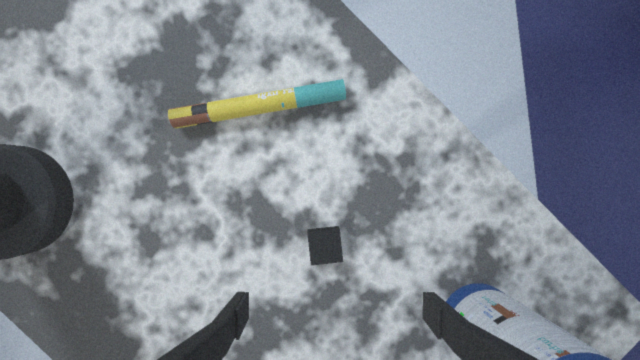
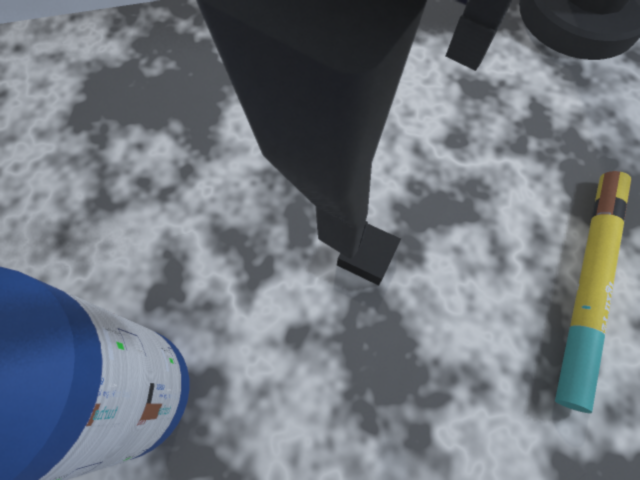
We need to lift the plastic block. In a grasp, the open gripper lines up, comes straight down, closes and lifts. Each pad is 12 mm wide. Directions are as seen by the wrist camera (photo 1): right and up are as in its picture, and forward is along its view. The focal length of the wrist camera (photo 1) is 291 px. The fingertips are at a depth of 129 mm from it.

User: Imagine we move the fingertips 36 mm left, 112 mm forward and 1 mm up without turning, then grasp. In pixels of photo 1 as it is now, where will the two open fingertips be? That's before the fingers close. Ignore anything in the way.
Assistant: [238, 245] and [331, 246]

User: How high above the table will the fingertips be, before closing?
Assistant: 4 mm

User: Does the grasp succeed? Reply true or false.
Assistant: false

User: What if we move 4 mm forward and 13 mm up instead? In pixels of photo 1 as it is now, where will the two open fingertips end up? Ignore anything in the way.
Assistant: [250, 272] and [419, 272]

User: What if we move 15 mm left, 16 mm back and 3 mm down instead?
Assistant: [201, 331] and [399, 331]

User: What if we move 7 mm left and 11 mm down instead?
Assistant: [232, 329] and [406, 329]

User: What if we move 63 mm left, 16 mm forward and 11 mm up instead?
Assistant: [129, 269] and [284, 270]

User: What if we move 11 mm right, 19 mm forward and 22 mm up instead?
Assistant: [280, 245] and [431, 246]

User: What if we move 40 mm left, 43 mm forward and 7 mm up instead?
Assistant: [199, 262] and [330, 262]

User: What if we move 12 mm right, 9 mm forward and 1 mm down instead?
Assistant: [278, 299] and [440, 299]

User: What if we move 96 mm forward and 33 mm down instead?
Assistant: [279, 294] and [378, 294]
